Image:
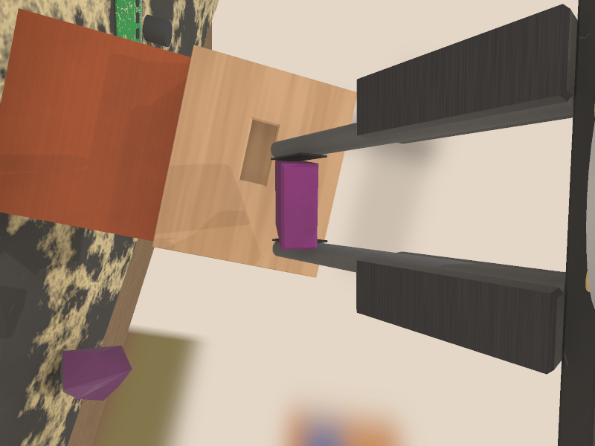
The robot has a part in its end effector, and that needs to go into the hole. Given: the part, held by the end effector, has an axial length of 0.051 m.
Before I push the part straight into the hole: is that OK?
Not yet. Tilt the part's tail end 2.3° right and 8.0° up in the image, pivoting on its leading end. Twist it 13.3° clockwise, as seen from its tail end. Shift the part 15.3 mm left and 22.8 mm up in the image. Then push it straight in.
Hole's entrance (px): (258, 152)
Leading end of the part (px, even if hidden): (288, 192)
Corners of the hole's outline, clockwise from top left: (252, 119), (278, 125), (265, 185), (239, 179)
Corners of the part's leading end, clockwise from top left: (277, 162), (299, 162), (299, 221), (277, 221)
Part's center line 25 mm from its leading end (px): (293, 199)
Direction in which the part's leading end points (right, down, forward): [-0.11, -0.21, 0.97]
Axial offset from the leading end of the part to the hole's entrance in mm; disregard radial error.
Can't tell exactly from nearly end-on: probably 0 to 17 mm. A look from the side would help.
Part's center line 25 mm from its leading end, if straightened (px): (295, 191)
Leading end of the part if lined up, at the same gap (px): (259, 149)
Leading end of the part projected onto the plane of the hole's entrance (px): (285, 193)
